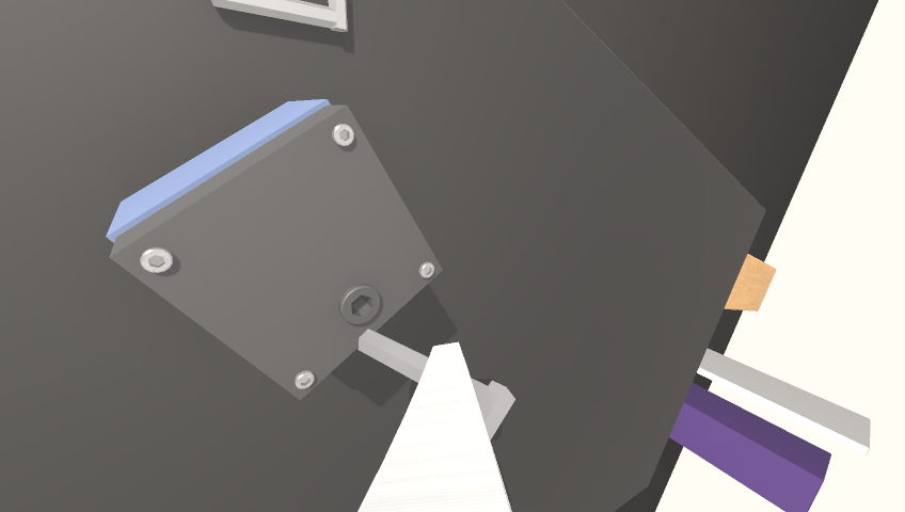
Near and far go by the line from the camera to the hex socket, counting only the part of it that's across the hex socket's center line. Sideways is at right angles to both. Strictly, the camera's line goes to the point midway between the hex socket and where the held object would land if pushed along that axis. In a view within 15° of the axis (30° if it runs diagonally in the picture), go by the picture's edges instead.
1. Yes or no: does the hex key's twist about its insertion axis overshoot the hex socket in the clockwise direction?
Yes
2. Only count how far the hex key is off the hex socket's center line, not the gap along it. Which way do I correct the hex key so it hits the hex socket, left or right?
right
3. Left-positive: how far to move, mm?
-5.8 mm
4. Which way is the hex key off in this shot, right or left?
It's off to the left.
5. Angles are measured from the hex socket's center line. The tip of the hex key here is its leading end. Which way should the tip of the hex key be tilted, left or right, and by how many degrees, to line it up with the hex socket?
Right, 14 degrees
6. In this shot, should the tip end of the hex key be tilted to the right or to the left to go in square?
It should be tilted to the right.
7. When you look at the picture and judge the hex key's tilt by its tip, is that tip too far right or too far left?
The tip is too far left.
